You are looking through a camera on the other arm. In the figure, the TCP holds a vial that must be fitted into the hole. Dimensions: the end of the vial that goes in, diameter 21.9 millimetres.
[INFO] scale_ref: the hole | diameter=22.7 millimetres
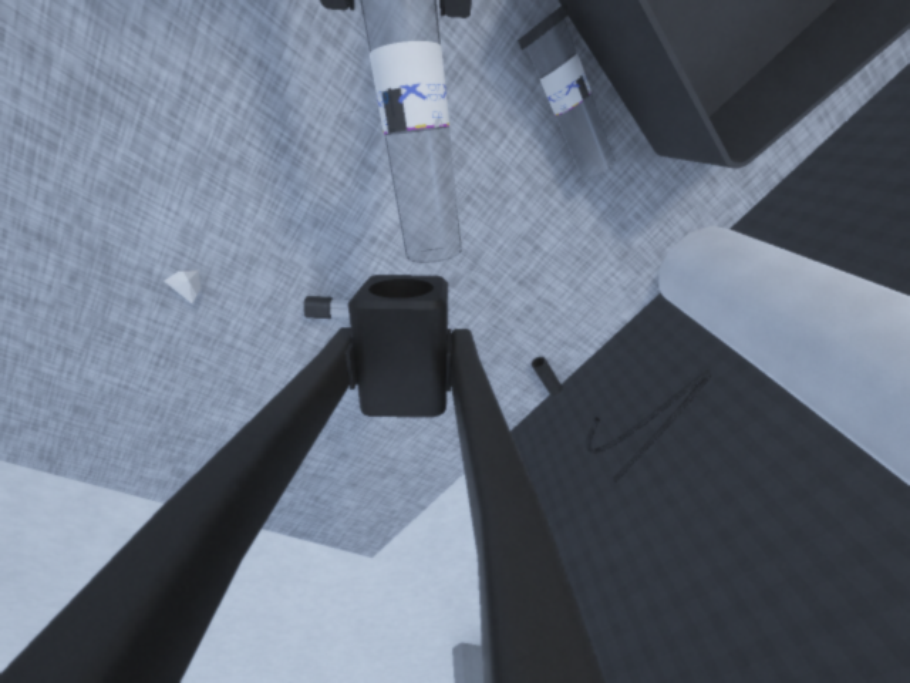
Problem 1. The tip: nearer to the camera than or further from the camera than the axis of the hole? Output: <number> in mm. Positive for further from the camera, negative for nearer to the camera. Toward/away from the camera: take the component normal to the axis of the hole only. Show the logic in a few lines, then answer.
Tip at (434, 255), hole at (401, 287)
Gap along the axis ≈ 8.0 mm
Pushed straight in, it lands at (434, 275)
Its miss has a component of 12.0 px further from the camera
Scale that way ≈ 0.76 px/mm
Offset = 12.0 / 0.76 = 15.8 mm
Final answer: 15.8
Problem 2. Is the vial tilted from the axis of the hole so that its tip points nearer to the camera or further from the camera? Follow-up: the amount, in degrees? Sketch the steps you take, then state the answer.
If it were straight, the vial would be seen about 78° from end-on
It's seen about 75° from end-on
Its tail end leans 78 - 75 = 3° nearer to the camera, so its tip points further from the camera
Final answer: 3° further
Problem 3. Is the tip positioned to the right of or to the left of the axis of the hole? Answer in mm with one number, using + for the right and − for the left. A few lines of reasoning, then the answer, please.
Tip at (434, 255), hole at (401, 287)
Gap along the axis ≈ 8.0 mm
Pushed straight in, it lands at (434, 275)
Its miss has a component of 33.4 px to the right
Scale that way ≈ 2.68 px/mm
Offset = 33.4 / 2.68 = 12.5 mm
Final answer: 12.5
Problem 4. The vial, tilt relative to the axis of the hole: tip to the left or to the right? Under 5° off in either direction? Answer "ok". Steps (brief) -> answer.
Tip at (434, 255)
50 mm back along its center line: (413, 103)
If it were straight, that would be at (432, 104)
The difference has a component of 20.0 px to the left
At about 3.07 px/mm, that's 20.0 / 3.07 = 6.5 mm
Its tail end leans asin(6.5 / 50) = 7° that way, so its tip points to the right
Final answer: right
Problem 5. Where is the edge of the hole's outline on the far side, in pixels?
(402, 278)
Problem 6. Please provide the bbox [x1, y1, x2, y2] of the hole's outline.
[368, 278, 433, 298]
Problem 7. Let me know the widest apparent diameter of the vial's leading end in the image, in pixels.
50
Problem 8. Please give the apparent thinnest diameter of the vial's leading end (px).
14
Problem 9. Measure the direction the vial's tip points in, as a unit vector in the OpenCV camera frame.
[0.11, 0.88, 0.46]
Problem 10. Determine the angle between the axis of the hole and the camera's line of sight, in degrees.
73
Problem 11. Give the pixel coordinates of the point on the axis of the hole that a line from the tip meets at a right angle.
(400, 265)
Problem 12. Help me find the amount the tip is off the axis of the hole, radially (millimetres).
20.2
